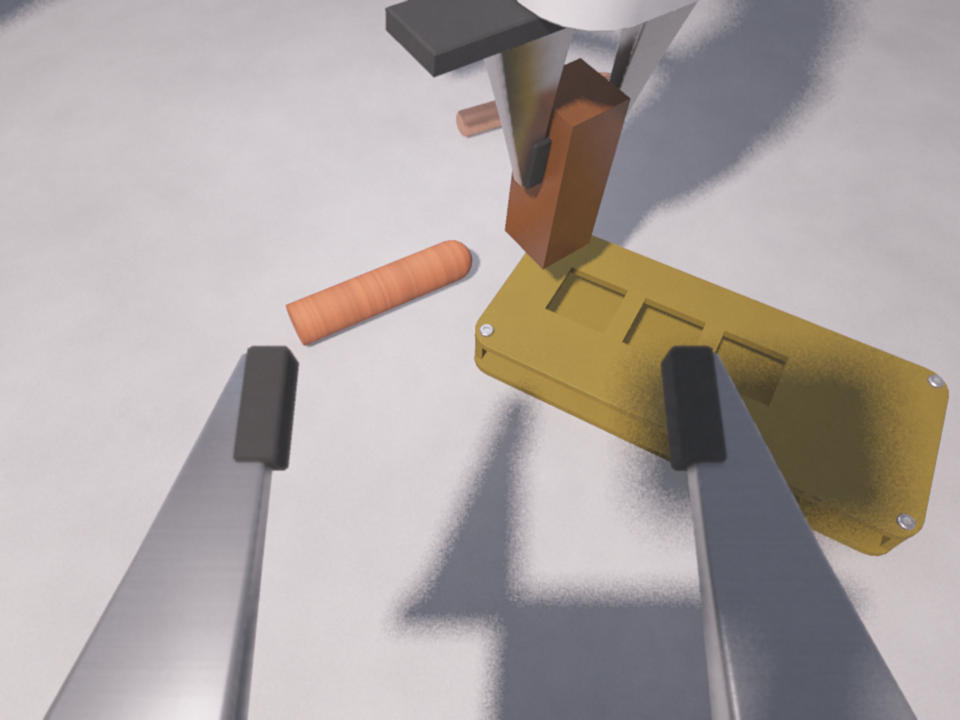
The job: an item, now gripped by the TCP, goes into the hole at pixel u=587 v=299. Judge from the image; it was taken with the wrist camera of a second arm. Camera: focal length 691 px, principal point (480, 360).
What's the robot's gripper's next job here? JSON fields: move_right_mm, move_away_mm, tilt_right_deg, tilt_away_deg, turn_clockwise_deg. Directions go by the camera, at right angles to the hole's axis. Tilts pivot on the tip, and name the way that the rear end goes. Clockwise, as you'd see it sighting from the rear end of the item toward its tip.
{"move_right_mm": 18.5, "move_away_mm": -6.6, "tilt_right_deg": -3, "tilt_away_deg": 2, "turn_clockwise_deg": -24}
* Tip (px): (546, 236)
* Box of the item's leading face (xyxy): [504, 205, 589, 269]
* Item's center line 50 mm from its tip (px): (570, 122)
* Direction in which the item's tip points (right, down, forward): [-0.06, 0.52, 0.85]
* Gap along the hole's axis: 22.3 mm
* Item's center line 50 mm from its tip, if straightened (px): (563, 117)
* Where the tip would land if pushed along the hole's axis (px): (541, 278)
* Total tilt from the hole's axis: 3°
